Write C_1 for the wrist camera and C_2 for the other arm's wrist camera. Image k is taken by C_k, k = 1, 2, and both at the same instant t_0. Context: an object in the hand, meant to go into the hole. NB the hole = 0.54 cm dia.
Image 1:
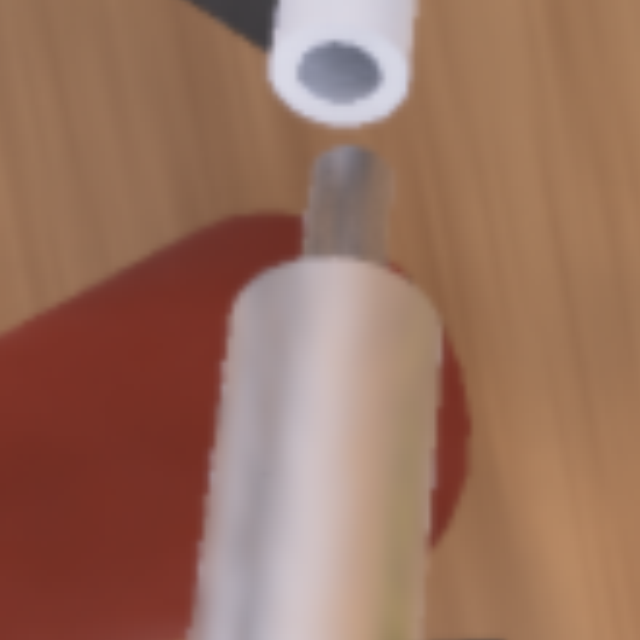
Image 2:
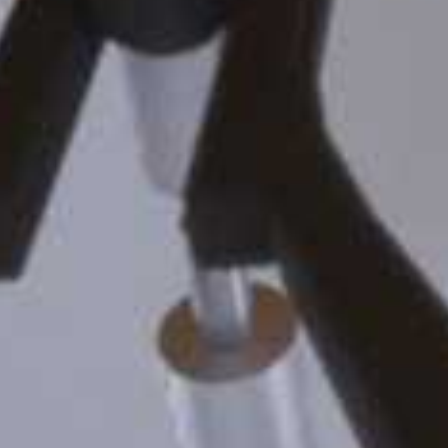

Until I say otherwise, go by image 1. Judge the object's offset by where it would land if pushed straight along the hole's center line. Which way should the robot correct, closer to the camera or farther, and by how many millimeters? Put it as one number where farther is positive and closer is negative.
-1.1 mm

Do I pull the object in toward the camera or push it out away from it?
Pull it in toward the camera, 1.1 mm.

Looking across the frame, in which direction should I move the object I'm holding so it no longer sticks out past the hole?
To the left.

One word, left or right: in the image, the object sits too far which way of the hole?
right
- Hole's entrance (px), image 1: (339, 74)
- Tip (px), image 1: (352, 174)
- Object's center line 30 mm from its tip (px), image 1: (316, 537)
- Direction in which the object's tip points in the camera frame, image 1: [-0.05, -0.75, 0.66]
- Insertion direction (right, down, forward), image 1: [-0.04, -0.75, 0.66]
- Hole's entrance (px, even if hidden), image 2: (195, 161)
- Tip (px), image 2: (208, 217)
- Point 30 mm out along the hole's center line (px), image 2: (237, 411)
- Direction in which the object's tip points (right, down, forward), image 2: [-0.04, -0.85, -0.53]
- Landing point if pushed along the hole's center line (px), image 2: (196, 147)
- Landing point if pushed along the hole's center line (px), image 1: (361, 89)
